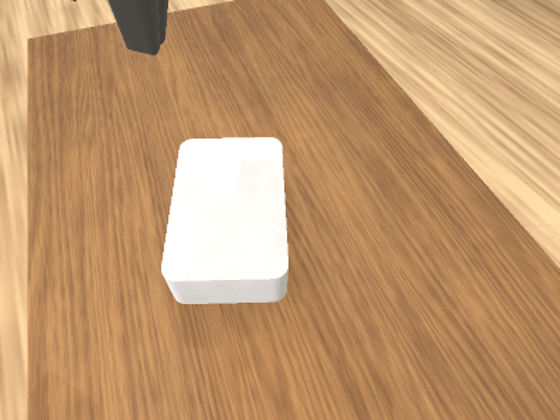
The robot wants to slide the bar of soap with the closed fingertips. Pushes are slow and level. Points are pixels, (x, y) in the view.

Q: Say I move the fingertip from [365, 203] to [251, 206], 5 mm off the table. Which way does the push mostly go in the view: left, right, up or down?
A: left

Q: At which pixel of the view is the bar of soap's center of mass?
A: [230, 214]

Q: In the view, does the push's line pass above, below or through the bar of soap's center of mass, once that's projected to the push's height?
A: Above it

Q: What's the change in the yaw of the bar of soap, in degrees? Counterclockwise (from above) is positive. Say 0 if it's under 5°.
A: 10
